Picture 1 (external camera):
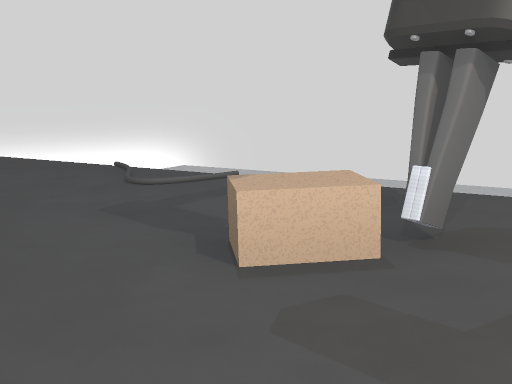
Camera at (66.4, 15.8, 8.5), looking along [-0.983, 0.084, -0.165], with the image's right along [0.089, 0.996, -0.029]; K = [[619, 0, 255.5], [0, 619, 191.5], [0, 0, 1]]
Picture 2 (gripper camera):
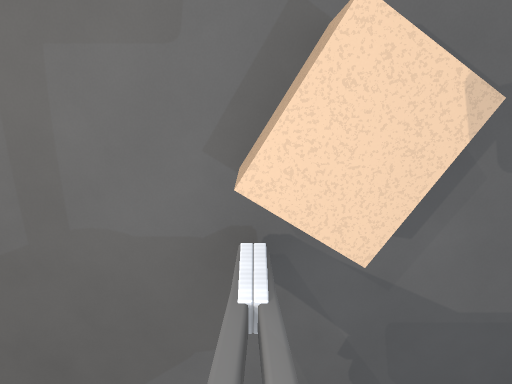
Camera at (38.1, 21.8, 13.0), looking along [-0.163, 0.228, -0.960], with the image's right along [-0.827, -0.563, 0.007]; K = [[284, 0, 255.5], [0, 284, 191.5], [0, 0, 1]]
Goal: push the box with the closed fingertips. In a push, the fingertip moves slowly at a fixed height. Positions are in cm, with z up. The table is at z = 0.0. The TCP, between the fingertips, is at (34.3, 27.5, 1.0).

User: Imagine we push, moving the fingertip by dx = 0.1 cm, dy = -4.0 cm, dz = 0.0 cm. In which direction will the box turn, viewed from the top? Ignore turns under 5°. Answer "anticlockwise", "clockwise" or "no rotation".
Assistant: no rotation

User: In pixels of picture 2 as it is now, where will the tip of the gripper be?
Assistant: (302, 190)

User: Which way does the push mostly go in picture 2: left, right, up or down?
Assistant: up

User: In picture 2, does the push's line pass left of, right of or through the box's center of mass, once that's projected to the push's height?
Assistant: Through it

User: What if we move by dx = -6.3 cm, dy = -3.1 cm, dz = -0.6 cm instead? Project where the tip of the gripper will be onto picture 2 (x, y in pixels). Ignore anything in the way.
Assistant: (391, 270)
